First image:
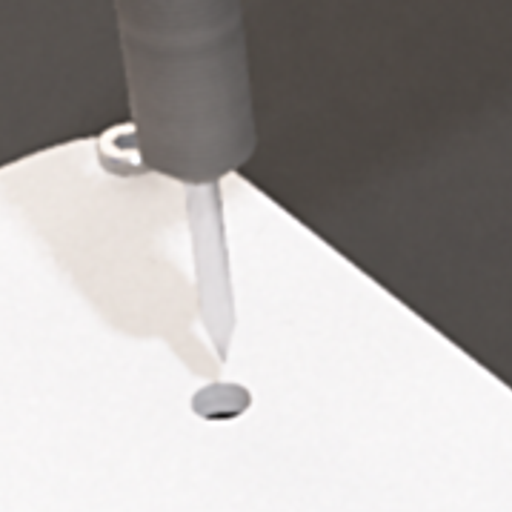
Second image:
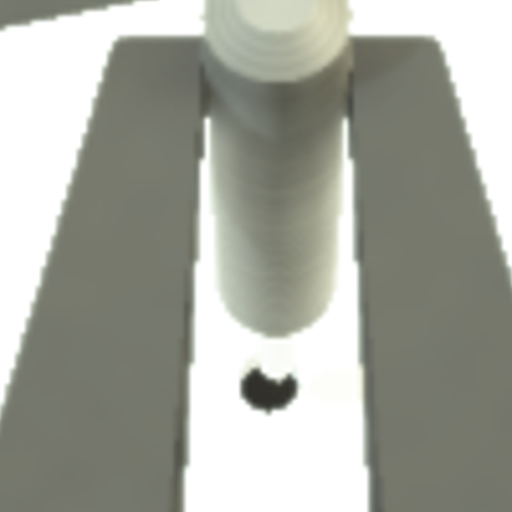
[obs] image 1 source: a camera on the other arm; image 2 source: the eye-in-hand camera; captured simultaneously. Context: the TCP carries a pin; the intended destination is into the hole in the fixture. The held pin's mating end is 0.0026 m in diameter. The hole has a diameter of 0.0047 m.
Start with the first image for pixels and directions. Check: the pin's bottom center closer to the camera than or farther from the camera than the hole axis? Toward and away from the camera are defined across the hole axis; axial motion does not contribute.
farther
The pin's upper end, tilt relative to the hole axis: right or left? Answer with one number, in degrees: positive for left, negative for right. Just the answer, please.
0
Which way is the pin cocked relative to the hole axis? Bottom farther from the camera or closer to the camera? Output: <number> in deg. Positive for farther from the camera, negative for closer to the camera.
0
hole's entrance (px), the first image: [221, 400]
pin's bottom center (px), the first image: [224, 361]
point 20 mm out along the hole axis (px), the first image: [193, 186]
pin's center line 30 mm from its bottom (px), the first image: [180, 19]
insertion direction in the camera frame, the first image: [-0.04, 0.74, 0.67]
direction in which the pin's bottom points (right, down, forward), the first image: [-0.04, 0.74, 0.67]
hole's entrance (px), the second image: [268, 381]
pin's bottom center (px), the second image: [276, 377]
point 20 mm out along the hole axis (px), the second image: [268, 281]
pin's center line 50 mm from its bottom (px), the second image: [276, 81]
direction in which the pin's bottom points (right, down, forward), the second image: [0.00, 0.59, 0.81]
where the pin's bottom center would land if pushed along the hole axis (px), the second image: [276, 392]
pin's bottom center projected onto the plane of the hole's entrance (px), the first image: [228, 393]
